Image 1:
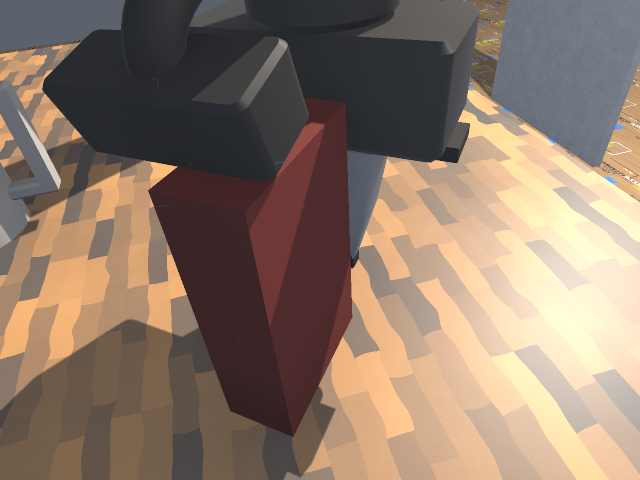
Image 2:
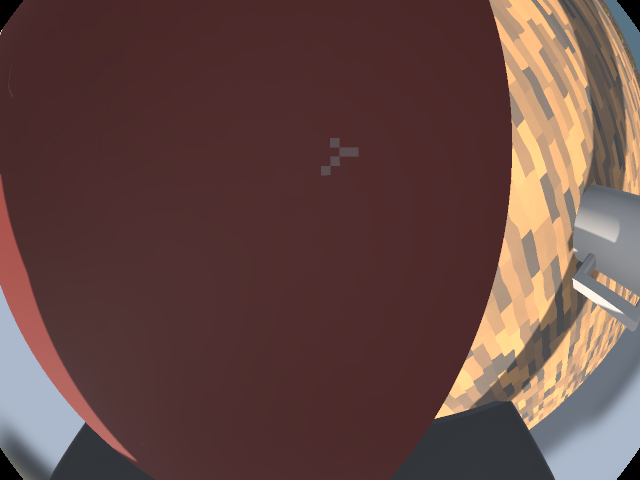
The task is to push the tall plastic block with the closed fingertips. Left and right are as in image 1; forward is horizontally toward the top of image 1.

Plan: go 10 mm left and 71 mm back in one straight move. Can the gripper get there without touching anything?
No
